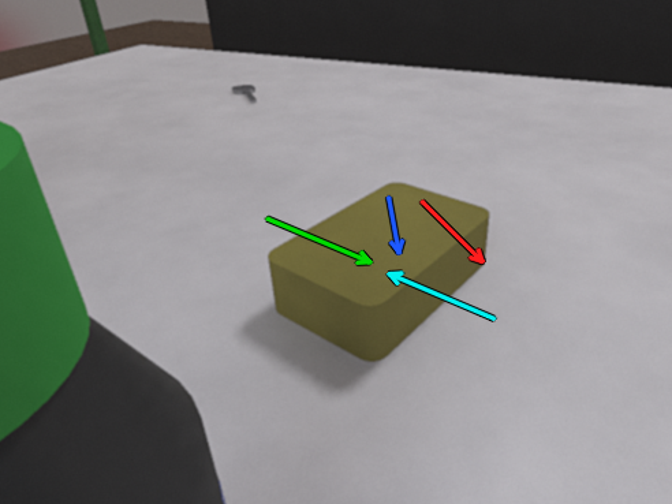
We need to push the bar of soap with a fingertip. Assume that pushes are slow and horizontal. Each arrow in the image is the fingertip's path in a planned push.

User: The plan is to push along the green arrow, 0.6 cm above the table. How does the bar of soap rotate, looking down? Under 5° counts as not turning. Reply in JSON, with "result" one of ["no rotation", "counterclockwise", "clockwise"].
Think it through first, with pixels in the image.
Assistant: The push goes from (267, 218) to (369, 261).
In the image, it goes mostly right.
The center of mass is at (386, 257). Projected to the push's height, it's at (386, 270).
The push's line passes through the center of mass.
Pushing right, through the center of mass, slides it with almost no turn.
Answer: {"result": "no rotation"}
